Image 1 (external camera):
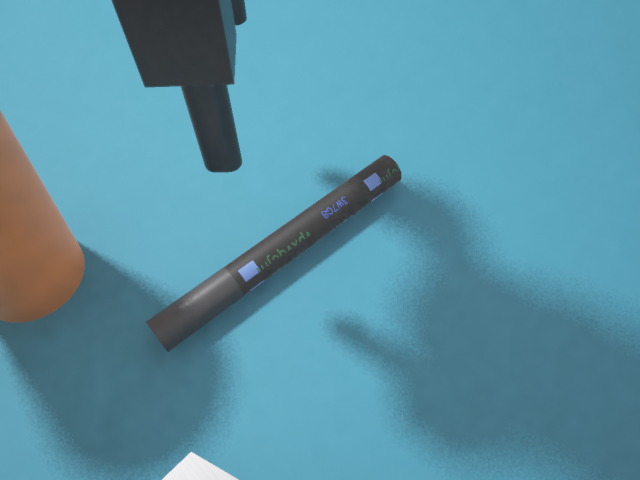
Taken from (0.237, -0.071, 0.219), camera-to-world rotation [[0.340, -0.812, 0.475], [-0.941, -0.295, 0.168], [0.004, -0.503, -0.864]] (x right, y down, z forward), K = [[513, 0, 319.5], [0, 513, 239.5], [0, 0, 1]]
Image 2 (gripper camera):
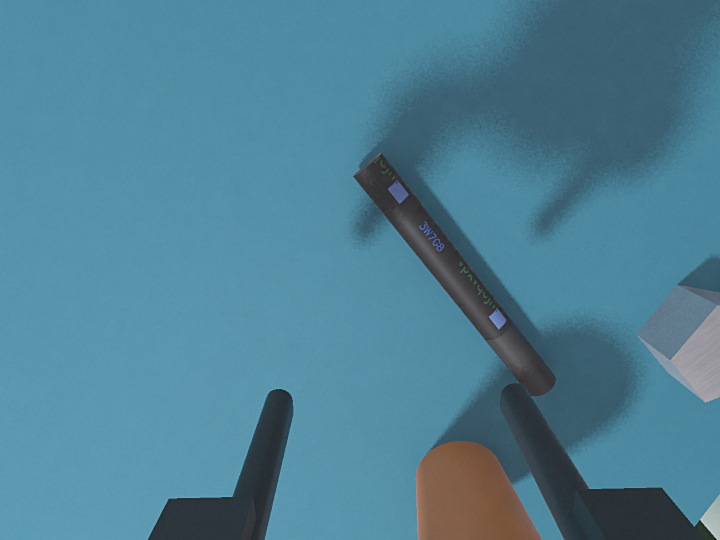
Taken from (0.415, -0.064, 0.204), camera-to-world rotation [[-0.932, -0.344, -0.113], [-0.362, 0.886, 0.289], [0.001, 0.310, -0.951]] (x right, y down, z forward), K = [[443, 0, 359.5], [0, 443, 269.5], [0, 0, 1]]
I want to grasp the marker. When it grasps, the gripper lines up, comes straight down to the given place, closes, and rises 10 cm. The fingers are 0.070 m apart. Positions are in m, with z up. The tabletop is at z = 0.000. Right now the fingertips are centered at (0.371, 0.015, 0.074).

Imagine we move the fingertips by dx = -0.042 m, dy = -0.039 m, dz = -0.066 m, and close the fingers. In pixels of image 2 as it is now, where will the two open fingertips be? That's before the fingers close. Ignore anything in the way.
(425, 281) and (575, 277)

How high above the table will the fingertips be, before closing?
0.009 m

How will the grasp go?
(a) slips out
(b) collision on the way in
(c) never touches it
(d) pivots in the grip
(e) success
a

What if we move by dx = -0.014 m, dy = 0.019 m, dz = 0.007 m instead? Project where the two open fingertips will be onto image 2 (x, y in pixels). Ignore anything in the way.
(310, 472) and (516, 467)

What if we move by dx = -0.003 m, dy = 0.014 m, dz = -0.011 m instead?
(291, 418) and (478, 414)

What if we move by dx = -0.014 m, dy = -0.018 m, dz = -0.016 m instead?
(352, 352) and (543, 347)

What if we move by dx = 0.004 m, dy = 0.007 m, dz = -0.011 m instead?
(281, 398) and (471, 393)

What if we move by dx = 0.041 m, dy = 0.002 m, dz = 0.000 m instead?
(175, 370) and (385, 365)
